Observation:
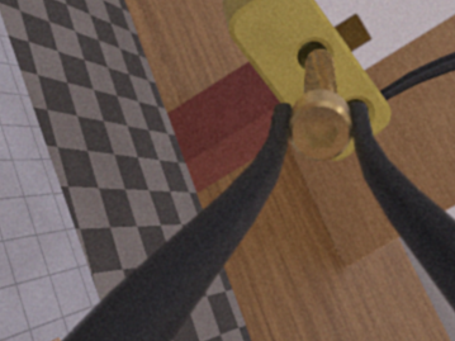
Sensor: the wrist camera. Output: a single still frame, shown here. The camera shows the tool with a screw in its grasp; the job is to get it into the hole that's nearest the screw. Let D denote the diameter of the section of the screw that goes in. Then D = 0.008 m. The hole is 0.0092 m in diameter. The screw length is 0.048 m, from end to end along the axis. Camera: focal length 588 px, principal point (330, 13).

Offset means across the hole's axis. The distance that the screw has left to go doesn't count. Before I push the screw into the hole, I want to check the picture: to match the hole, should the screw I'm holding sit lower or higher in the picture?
lower

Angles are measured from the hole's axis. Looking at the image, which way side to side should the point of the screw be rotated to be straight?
Left

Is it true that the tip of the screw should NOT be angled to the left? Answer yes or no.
no
